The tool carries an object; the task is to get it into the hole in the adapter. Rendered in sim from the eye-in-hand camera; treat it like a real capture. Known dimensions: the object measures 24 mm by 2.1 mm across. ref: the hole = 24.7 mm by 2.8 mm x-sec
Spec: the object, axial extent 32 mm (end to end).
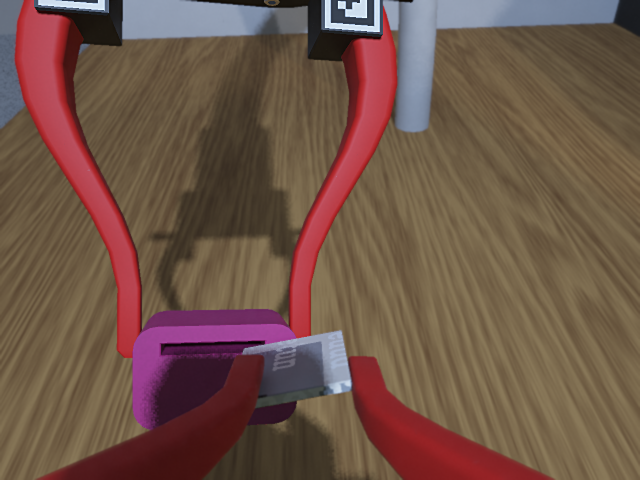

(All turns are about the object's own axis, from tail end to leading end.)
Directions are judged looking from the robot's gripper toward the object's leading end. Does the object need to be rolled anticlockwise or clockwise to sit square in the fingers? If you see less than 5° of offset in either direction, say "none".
clockwise
